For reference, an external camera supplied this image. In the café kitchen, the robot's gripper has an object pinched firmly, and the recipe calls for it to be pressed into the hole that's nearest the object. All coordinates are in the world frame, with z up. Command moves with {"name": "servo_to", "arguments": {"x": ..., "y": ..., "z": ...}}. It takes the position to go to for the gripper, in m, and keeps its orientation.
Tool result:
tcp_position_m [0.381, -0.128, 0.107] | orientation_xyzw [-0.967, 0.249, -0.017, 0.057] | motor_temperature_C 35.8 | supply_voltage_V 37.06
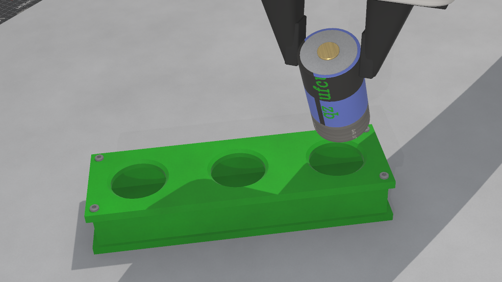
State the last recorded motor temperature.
35.8 C
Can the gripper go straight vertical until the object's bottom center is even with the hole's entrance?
{"name": "servo_to", "arguments": {"x": 0.381, "y": -0.128, "z": 0.076}}
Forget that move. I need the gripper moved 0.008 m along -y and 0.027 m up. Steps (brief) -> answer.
Now at [0.381, -0.128, 0.107]
Move by [0.000, -0.008, 0.027]
x: 0.381 + 0.000 = 0.381
y: -0.128 - 0.008 = -0.136
z: 0.107 + 0.027 = 0.134
So: {"name": "servo_to", "arguments": {"x": 0.381, "y": -0.136, "z": 0.134}}
